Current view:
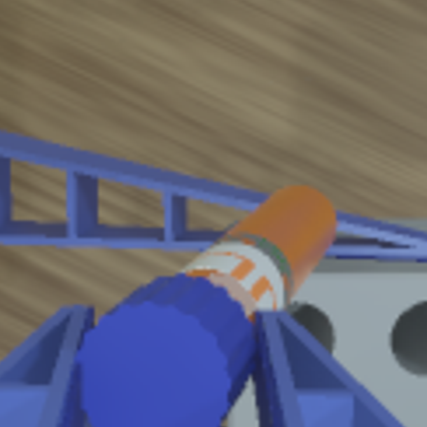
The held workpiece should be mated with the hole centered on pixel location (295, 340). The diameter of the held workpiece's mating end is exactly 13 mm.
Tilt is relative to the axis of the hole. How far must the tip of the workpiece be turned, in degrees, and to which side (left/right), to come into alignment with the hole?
14 degrees, left

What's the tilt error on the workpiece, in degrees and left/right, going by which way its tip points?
14° right

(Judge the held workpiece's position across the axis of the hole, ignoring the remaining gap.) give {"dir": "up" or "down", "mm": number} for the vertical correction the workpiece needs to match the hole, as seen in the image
{"dir": "down", "mm": 21}

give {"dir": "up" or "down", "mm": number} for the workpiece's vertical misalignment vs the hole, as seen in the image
{"dir": "up", "mm": 21}

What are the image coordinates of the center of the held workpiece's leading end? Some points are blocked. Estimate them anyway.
(298, 223)

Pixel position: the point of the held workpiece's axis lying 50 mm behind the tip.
(240, 285)

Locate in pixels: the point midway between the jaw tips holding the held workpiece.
(173, 338)

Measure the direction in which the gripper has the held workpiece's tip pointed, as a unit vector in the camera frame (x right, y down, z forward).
[0.23, -0.26, 0.94]

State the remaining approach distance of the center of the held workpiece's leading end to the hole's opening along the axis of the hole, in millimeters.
2 mm

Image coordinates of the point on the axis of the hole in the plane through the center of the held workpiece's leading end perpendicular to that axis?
(296, 342)

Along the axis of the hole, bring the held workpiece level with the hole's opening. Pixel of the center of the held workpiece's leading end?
(298, 221)
